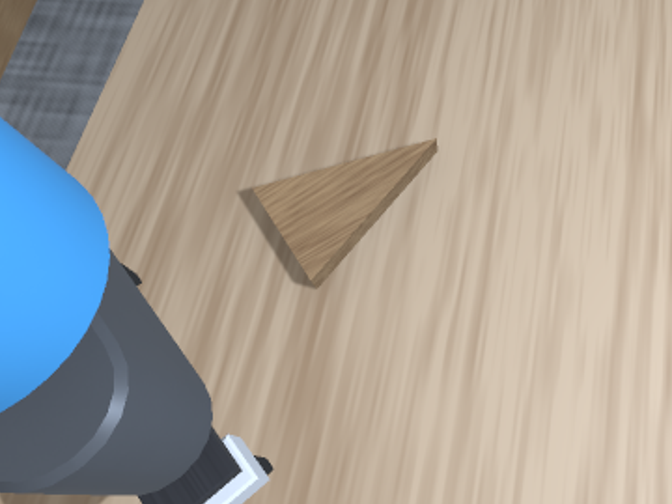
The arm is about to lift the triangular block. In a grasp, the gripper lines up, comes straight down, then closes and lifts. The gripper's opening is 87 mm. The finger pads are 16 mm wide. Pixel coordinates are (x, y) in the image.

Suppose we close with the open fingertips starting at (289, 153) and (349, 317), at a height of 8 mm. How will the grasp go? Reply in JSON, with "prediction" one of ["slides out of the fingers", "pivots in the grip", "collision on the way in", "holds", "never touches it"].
{"prediction": "holds"}
